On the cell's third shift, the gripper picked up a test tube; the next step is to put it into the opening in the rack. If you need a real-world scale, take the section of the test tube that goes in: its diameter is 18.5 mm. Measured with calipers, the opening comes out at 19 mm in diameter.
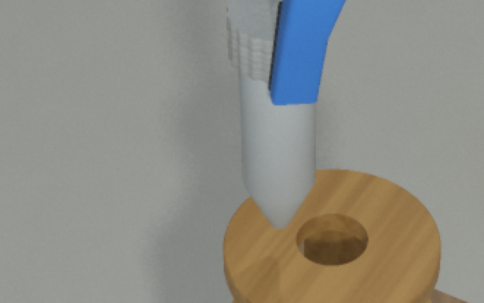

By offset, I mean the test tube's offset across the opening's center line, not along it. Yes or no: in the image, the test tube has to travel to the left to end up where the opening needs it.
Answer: No
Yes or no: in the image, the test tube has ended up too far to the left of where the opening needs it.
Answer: Yes
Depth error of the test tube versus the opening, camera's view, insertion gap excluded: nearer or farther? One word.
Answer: nearer
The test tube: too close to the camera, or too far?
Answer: Too close
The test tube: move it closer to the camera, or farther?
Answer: Farther
